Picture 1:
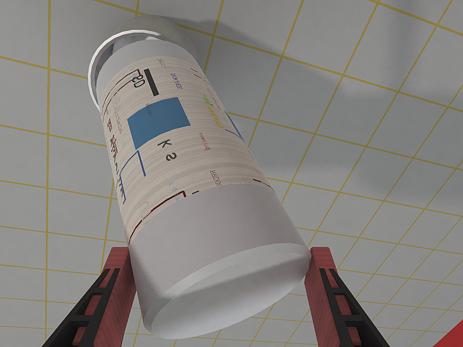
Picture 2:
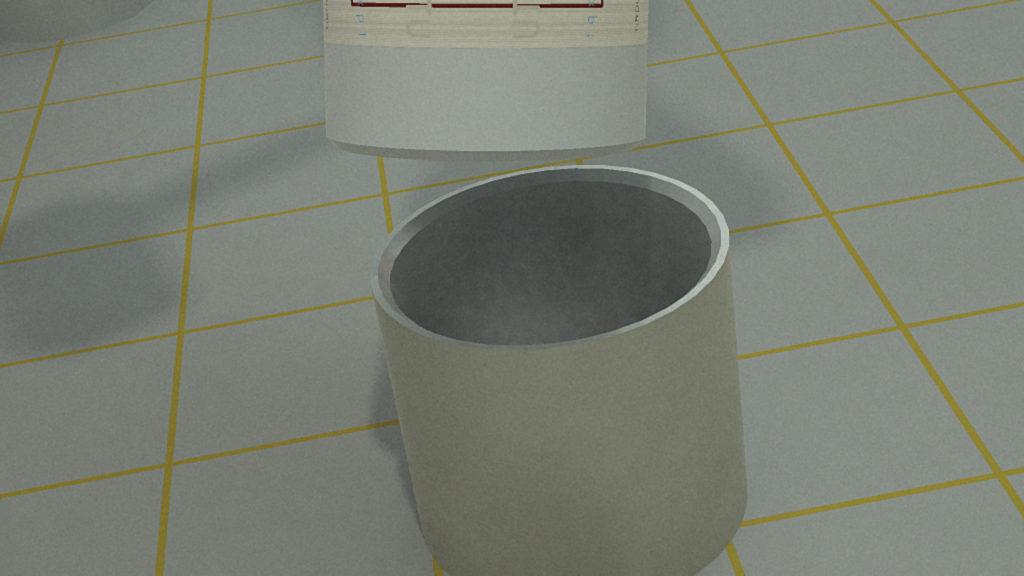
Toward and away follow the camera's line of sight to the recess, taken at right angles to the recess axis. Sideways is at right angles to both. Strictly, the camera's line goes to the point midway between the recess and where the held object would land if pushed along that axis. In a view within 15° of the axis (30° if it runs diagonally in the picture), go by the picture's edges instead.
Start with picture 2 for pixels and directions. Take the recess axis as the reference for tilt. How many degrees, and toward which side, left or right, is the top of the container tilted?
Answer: 9 degrees, right

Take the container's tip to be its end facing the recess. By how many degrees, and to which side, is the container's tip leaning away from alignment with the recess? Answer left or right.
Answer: 9 degrees, left

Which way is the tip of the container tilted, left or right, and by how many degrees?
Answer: Left, 9 degrees

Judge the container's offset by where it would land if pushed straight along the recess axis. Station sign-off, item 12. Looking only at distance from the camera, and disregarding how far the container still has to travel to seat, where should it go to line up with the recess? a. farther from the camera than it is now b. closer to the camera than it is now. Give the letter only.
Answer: b

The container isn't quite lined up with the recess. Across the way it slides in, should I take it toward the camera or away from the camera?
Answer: toward

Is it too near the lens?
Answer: No

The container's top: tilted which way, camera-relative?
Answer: Away from the camera.

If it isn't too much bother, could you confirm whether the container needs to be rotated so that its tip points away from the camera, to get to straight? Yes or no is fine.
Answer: Yes

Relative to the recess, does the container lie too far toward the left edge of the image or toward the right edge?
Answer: It lies too far toward the left edge.

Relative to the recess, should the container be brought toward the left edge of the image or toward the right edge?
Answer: It should be brought toward the right edge.
